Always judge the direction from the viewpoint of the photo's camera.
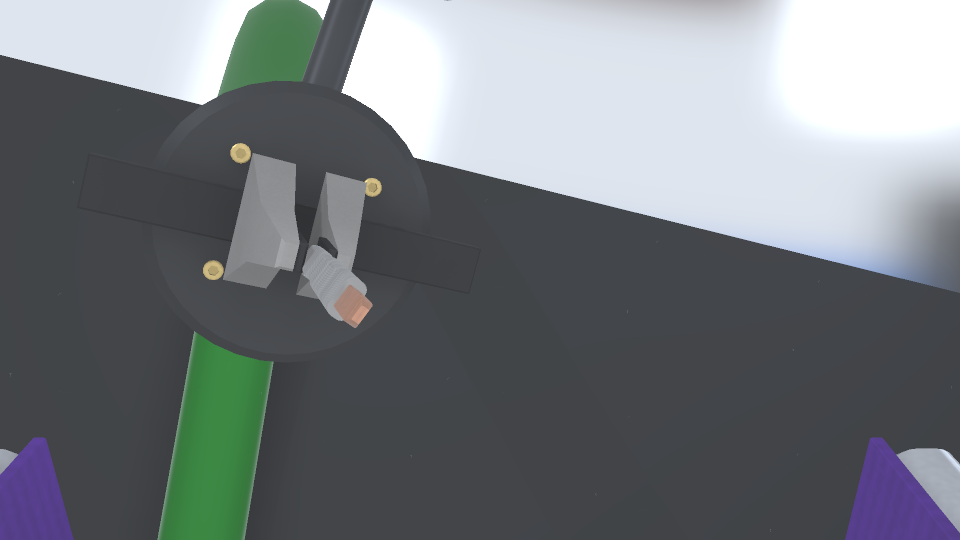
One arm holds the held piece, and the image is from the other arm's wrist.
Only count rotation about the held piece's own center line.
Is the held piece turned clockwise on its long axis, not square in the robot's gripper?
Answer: Yes
